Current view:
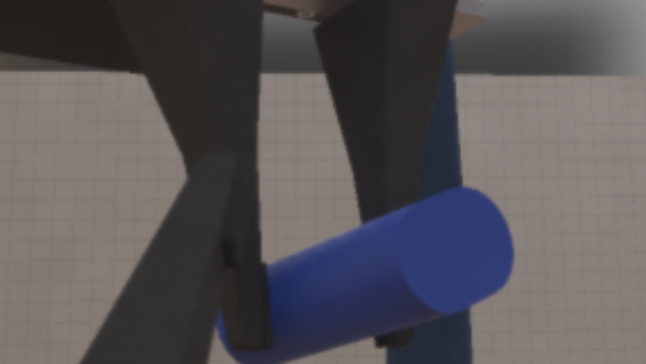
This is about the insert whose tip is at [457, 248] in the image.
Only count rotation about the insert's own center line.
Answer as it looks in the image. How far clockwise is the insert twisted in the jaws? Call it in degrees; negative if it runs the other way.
-20
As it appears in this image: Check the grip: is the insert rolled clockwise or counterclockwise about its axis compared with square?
Counterclockwise
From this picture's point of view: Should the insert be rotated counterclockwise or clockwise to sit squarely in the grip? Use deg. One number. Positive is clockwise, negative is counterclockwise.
20
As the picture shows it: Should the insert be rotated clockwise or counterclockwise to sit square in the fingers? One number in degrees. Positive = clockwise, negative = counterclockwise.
20
